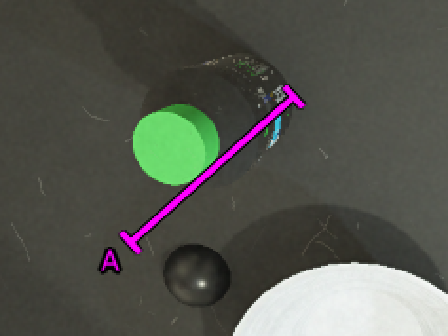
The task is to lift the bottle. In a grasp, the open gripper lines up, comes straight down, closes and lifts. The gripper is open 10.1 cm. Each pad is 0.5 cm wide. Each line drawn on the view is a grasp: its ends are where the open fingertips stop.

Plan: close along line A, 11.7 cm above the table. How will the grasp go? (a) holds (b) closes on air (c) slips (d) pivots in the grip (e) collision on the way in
c
